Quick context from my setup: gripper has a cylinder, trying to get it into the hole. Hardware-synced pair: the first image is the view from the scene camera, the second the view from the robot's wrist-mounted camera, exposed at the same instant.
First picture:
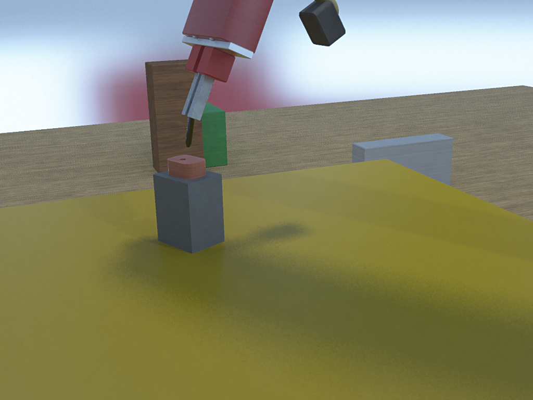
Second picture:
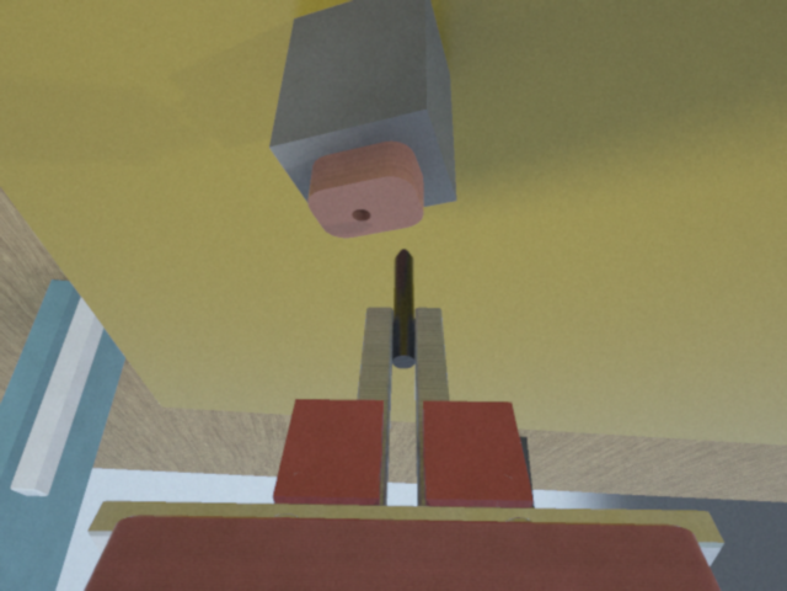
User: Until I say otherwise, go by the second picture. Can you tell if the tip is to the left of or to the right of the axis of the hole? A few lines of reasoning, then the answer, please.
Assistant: Tip at (404, 251), hole at (361, 215)
Gap along the axis ≈ 13.8 mm
Pushed straight in, it lands at (404, 214)
Its miss has a component of 43.1 px to the right
Scale that way ≈ 3.27 px/mm
Offset = 43.1 / 3.27 = 13.2 mm
Answer: right
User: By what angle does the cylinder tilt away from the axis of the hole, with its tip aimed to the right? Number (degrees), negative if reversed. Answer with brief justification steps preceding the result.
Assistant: Tip at (404, 251)
30 mm back along its center line: (403, 333)
If it were straight, that would be at (403, 345)
The difference has a component of 0.5 px to the left
At about 3.85 px/mm, that's 0.5 / 3.85 = 0.1 mm
Its back end leans asin(0.1 / 30) = 0° that way
Answer: 0
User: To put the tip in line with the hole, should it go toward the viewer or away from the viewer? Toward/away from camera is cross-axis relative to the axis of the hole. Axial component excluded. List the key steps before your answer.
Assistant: The second picture: tip at (404, 251), hole at (361, 215)
The first picture: tip at (188, 147), hole at (182, 159)
Let g be the gap along the axis, d the offset away from the second picture's camera, and s the offset to the right in the second picture
s ≈ 13.2 mm
In the second picture it looks 9.6 mm out along the axis: 0.78 g + 0.63 d - 0.03 s = 9.6
In the first picture it looks 5.2 mm across the axis (right is positive): -0.95 d + 0.32 s = 5.2
Solving: g = 13.6 mm, d = -1.0 mm
Answer: away
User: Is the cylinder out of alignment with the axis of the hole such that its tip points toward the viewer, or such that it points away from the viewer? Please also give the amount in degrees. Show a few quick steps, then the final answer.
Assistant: If it were straight, the cylinder would be seen about 55° from end-on
It's seen about 44° from end-on
Its back end leans 55 - 44 = 11° toward the viewer, so its tip points away from the viewer
Answer: 11° away
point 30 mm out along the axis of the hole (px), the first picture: (180, 126)
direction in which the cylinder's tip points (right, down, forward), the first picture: [-0.15, 0.96, 0.22]
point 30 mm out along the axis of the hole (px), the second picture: (355, 299)
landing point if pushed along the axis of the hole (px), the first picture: (188, 162)
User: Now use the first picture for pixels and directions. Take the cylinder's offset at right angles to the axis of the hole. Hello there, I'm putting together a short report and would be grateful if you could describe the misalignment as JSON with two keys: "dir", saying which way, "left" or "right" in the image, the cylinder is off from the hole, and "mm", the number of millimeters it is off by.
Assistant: {"dir": "right", "mm": 5.2}
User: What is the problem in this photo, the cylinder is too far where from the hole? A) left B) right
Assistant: B
